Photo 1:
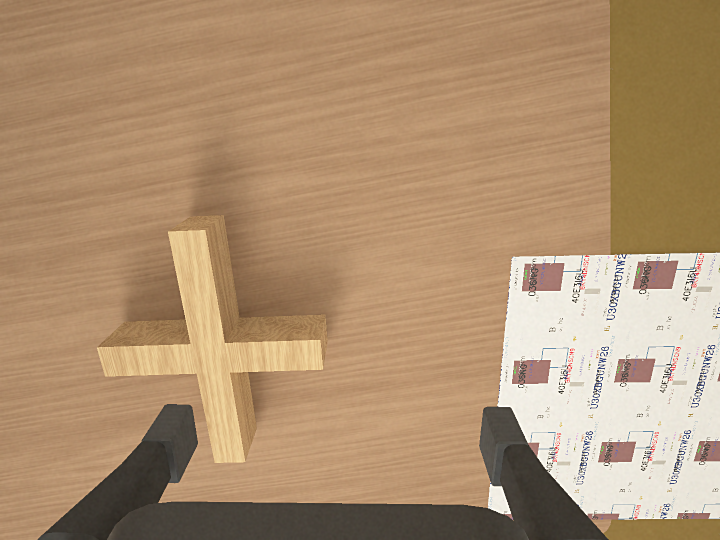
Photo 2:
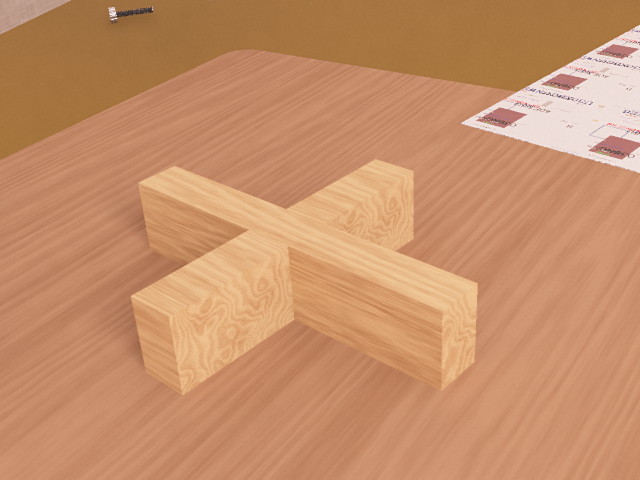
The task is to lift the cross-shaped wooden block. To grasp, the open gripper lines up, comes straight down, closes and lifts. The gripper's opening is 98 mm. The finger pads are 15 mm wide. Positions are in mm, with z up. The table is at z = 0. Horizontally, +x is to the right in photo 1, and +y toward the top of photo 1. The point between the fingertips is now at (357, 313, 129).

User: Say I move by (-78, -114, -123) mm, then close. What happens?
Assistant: It's held firmly, and lifts cleanly.

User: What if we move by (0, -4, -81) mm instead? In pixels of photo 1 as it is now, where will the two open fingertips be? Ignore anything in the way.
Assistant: (252, 325) and (443, 326)

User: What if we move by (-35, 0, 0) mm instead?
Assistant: (95, 423) and (378, 426)

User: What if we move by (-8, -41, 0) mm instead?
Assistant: (188, 512) and (449, 515)

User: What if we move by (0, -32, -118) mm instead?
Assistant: (270, 337) and (430, 338)
